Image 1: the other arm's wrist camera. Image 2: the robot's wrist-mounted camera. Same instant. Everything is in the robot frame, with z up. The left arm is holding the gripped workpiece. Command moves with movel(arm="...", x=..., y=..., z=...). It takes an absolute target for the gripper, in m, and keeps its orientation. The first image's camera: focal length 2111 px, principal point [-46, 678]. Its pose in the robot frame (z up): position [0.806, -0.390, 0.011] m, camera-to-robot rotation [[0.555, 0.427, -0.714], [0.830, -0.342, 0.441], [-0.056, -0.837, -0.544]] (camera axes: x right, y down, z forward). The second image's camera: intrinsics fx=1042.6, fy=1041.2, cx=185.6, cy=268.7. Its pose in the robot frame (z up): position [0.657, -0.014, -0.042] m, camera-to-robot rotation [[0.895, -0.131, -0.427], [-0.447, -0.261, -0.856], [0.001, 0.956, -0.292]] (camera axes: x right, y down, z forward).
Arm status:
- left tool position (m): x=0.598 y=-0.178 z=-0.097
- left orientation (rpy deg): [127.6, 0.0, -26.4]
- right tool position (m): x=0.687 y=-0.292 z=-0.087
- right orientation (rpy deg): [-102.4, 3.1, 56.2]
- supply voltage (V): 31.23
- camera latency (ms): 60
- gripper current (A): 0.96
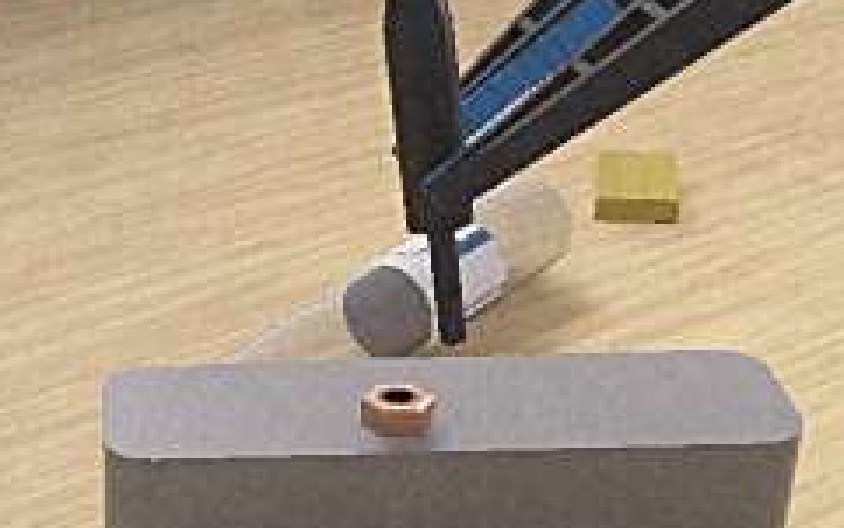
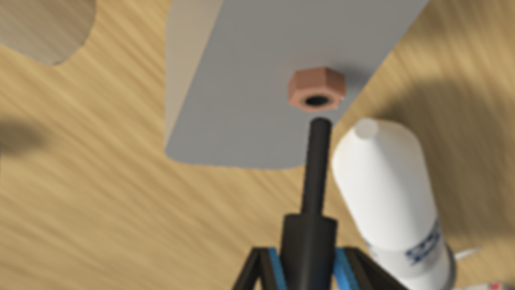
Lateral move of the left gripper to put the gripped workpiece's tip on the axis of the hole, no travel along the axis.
movel(arm="left", x=0.595, y=-0.186, z=-0.097)
